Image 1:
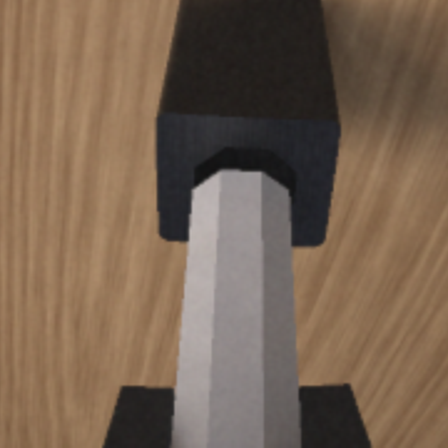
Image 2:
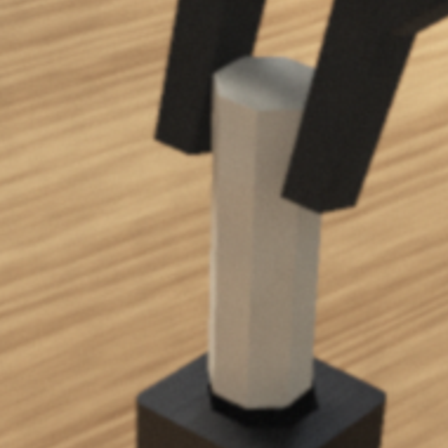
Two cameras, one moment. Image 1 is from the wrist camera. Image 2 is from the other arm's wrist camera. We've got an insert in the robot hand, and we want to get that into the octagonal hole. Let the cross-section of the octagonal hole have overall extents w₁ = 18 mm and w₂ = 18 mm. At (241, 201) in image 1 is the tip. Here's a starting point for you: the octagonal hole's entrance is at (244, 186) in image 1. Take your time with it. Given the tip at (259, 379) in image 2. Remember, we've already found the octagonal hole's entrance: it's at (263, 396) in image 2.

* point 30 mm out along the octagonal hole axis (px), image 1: (241, 317)
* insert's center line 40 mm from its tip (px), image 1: (237, 400)
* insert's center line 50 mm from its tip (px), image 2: (270, 109)
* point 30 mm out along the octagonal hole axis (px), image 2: (274, 239)
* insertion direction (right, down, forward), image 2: [-0.10, 0.82, 0.57]
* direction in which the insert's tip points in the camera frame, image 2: [-0.07, 0.79, 0.61]
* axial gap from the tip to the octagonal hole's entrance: 3.4 mm
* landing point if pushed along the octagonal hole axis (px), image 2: (258, 396)
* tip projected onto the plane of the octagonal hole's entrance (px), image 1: (241, 188)
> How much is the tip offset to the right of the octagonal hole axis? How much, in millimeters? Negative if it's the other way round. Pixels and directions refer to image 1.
-0.6
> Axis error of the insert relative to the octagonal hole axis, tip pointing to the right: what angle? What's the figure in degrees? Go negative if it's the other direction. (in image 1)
-0.4
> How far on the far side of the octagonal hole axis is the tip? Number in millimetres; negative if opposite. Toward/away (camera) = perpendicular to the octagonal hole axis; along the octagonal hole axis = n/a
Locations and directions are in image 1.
0.6
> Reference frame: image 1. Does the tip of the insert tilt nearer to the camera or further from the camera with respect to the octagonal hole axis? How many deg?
nearer, 2.9°
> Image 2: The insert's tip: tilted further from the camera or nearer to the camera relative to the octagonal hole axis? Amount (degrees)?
further, 2.6°
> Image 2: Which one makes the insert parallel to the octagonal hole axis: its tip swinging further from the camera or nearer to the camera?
nearer
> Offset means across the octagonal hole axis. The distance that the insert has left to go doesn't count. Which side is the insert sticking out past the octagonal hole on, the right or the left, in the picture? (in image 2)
left
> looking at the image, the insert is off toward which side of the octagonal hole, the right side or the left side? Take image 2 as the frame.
the left side
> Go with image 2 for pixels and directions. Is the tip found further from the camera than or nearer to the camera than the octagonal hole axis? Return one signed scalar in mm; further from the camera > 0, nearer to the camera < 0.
-0.1
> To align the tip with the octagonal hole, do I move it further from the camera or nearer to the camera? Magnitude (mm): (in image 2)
further, 0.1 mm
